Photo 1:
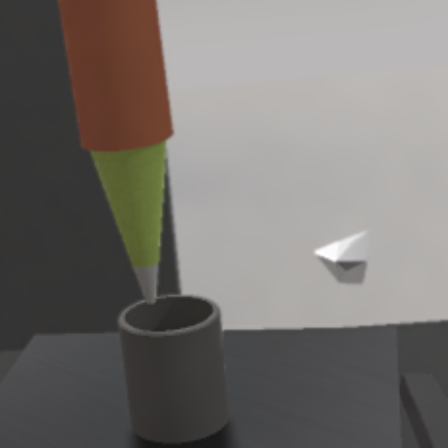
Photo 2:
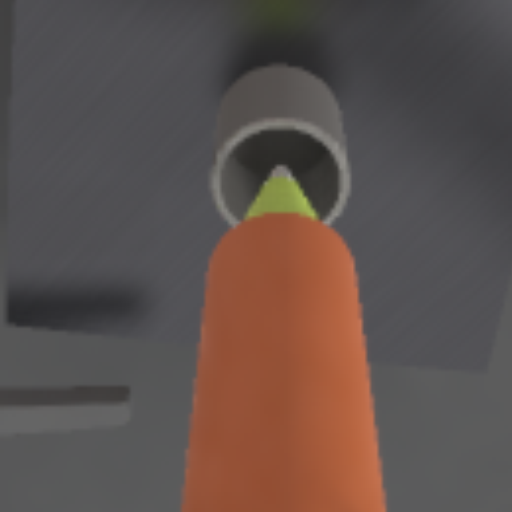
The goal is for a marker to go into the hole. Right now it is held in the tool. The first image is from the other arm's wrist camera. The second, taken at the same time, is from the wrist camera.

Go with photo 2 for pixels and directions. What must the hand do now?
Shift the marker 3 mm away from the viewer. Then push it straight in.
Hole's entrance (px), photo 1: [168, 313]
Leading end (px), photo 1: [151, 302]
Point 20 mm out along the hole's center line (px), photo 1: [159, 222]
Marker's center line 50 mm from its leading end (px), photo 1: [116, 63]
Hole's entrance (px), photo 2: [280, 183]
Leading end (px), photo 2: [280, 170]
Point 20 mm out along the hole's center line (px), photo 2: [282, 243]
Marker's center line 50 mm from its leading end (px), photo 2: [282, 340]
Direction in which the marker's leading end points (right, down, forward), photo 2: [0.00, -0.44, 0.90]
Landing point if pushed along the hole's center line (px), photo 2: [280, 163]
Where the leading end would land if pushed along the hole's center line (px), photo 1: [152, 314]

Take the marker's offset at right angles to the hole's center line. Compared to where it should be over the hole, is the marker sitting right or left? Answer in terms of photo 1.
left

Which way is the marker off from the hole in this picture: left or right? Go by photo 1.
left
